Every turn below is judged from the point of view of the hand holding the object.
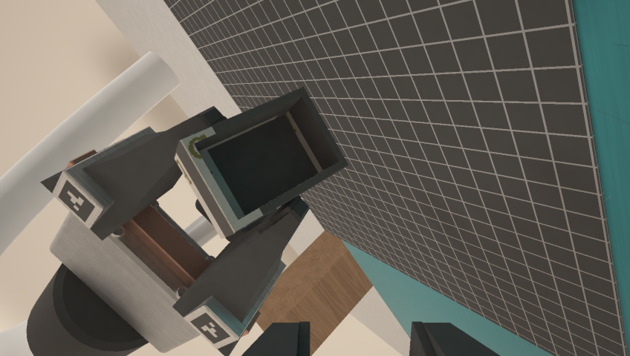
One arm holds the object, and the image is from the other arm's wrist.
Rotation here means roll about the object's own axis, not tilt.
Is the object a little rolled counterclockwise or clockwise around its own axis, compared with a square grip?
Counterclockwise
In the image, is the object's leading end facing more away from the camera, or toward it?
Toward
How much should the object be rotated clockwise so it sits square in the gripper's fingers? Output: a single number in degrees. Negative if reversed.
14
